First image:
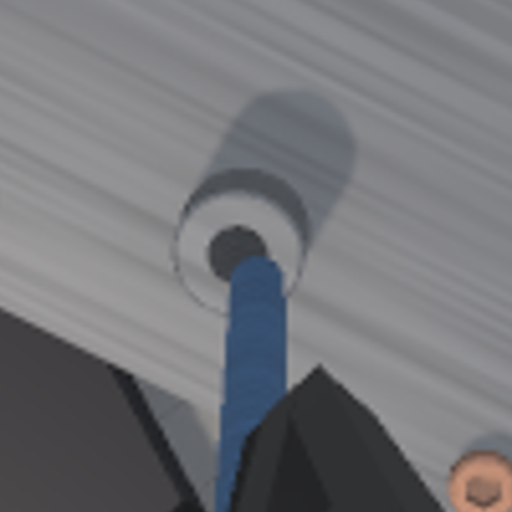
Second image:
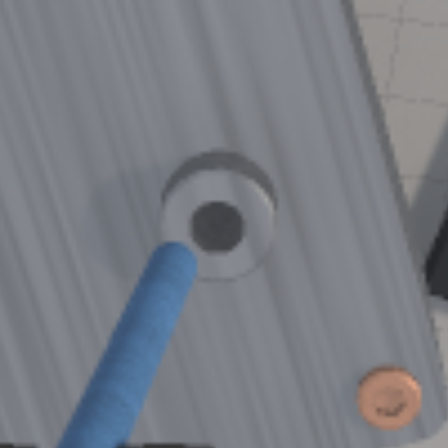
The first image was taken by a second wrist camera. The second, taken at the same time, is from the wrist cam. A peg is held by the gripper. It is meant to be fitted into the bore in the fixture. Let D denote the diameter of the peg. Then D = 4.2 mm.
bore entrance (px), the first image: (237, 255)
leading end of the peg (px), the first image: (257, 282)
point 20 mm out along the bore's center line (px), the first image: (213, 339)
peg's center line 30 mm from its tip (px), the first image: (253, 415)
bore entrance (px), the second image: (217, 227)
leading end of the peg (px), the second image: (173, 265)
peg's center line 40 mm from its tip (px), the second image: (101, 426)
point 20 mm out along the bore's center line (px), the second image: (210, 297)
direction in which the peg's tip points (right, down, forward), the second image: [0.17, -0.31, 0.93]
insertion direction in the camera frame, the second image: [0.09, -0.34, 0.93]
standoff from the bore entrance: 13.0 mm
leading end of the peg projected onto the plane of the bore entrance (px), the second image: (180, 221)
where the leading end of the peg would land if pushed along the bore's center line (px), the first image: (271, 231)
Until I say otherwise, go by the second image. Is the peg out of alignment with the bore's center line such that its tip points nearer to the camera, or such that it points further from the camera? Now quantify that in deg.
further, 1°
